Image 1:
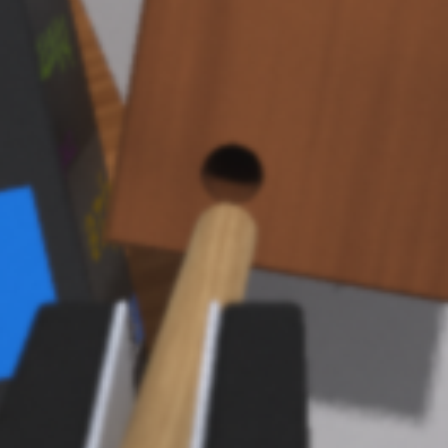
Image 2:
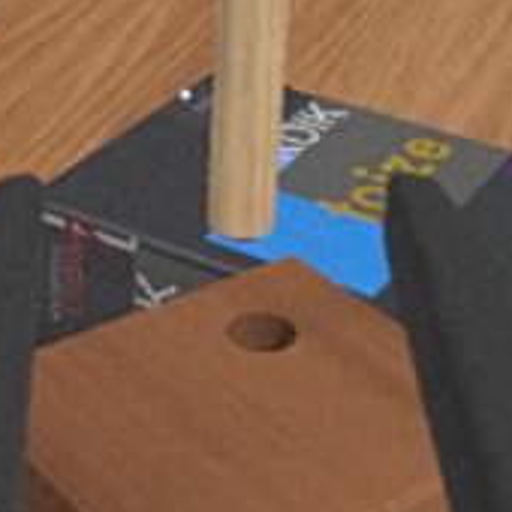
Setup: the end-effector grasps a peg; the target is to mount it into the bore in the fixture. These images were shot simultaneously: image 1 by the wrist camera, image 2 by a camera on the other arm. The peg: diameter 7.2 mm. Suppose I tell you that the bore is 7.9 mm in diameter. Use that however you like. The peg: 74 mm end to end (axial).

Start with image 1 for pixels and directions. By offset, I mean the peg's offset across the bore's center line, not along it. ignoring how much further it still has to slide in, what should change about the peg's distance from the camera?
make it closer
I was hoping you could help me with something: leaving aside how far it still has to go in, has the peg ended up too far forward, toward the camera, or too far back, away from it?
back
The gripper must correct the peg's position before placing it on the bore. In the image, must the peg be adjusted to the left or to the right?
To the left
